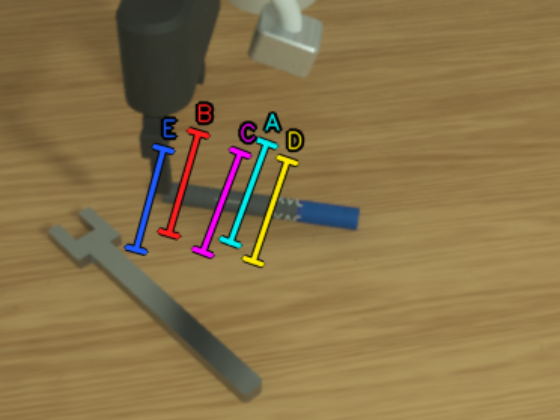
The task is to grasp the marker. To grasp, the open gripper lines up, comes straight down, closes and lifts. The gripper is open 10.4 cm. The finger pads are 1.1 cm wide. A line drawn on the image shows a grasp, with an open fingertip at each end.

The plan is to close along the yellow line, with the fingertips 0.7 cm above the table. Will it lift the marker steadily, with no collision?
Yes
